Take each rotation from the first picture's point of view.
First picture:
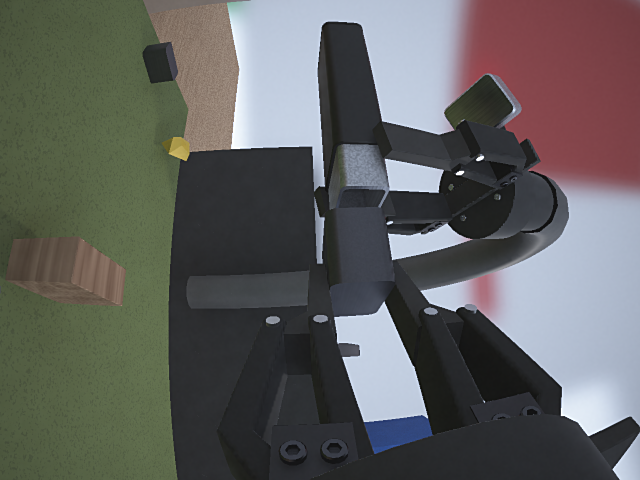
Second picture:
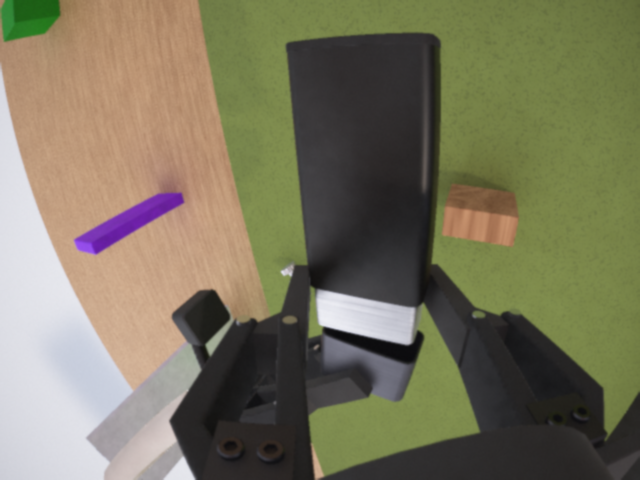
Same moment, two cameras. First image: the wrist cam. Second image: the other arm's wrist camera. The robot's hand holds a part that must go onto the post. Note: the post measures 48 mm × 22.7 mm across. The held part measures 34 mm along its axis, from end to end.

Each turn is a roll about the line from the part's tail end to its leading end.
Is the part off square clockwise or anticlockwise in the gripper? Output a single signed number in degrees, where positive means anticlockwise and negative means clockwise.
0.0
